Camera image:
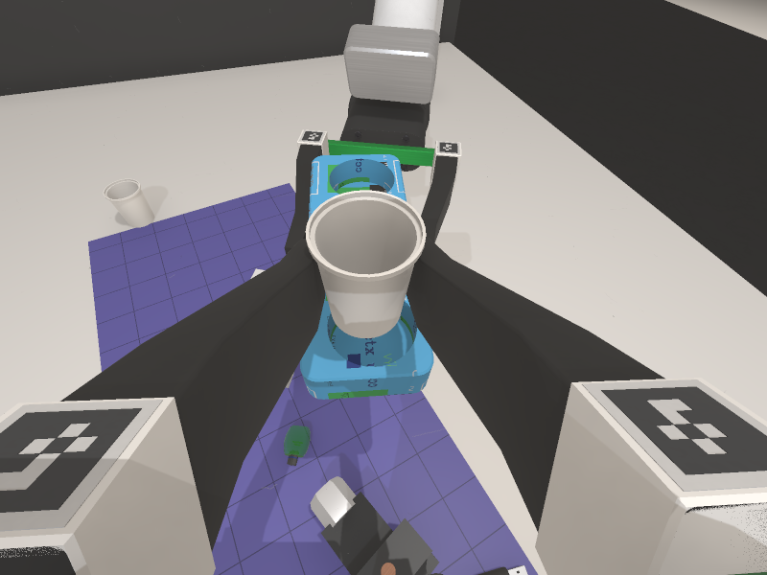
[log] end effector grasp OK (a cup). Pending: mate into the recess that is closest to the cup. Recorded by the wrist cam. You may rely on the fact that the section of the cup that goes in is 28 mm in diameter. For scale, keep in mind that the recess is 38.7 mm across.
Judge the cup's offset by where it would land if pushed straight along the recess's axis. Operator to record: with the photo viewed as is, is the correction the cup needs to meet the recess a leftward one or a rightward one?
Rightward
